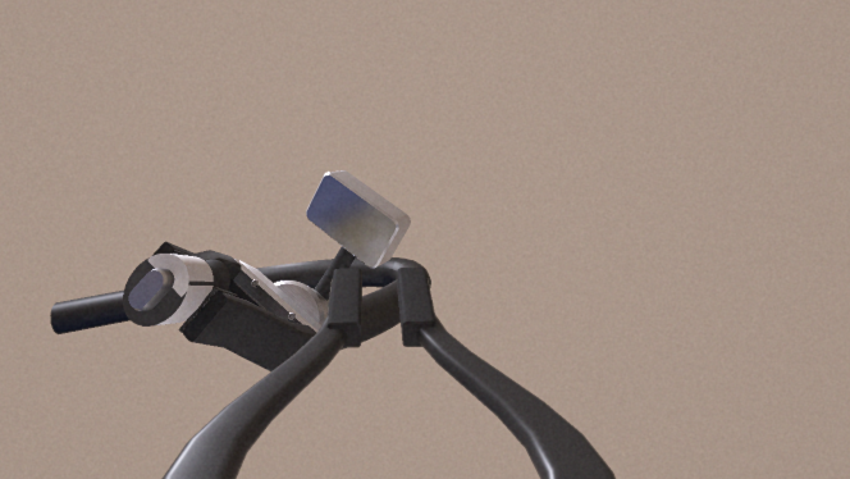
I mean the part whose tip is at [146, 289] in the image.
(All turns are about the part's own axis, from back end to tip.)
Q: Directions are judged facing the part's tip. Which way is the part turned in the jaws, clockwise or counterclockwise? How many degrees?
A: 4.9° clockwise
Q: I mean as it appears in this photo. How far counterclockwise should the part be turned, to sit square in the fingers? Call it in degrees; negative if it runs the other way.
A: 4.9
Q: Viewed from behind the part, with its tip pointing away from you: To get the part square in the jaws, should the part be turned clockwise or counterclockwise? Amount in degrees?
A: 4.9° clockwise
